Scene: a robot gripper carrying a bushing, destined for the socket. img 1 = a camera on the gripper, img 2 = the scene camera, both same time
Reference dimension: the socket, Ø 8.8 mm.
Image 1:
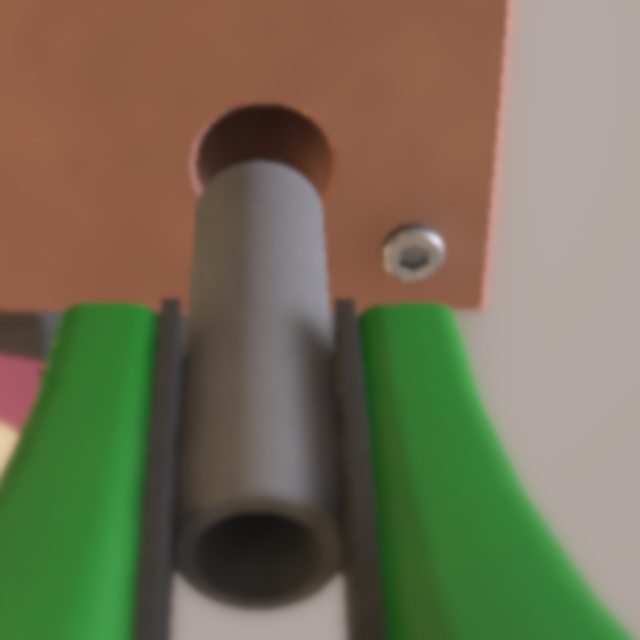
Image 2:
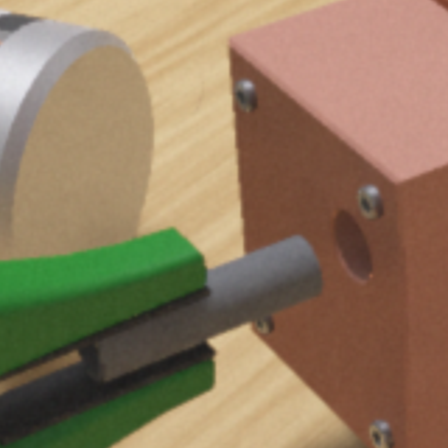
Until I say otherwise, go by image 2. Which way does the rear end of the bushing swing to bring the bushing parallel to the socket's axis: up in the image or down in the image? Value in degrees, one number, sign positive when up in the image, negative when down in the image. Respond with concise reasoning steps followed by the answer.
Tip at (306, 266)
20 mm back along its center line: (154, 325)
If it were straight, that would be at (154, 325)
The difference has a component of 0.1 px down in the image
At about 8.84 px/mm, that's 0.1 / 8.84 = 0.0 mm
Its rear end leans asin(0.0 / 20) = 0° that way
Final answer: 0
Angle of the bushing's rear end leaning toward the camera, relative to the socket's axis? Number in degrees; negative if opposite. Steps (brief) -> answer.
If it were straight, the bushing would be seen about 67° from end-on
It's seen about 67° from end-on
Its rear end leans 67 - 67 = 0°
Final answer: 0
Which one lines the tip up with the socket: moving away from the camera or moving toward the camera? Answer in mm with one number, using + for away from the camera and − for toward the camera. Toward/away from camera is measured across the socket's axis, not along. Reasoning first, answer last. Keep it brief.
Image 2: tip at (306, 266), socket at (350, 246)
Image 1: tip at (258, 217), socket at (264, 167)
Let g be the gap along the axis, d the offset away from image 2's camera, and s the offset downward in image 2
s ≈ 0.3 mm
In image 2 it looks 5.7 mm out along the axis: 0.91 g + 0.41 d = 5.7
In image 1 it looks 3.0 mm out along the axis: 0.49 g - 0.69 d + 0.54 s = 3.0
Solving: g = 6.1 mm, d = 0.3 mm
Final answer: -0.3
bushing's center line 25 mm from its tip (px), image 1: (258, 505)
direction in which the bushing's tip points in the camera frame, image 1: [0.00, -0.43, 0.90]
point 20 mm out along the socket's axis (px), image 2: (201, 304)
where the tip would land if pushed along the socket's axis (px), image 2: (350, 248)
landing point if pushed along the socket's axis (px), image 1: (258, 167)
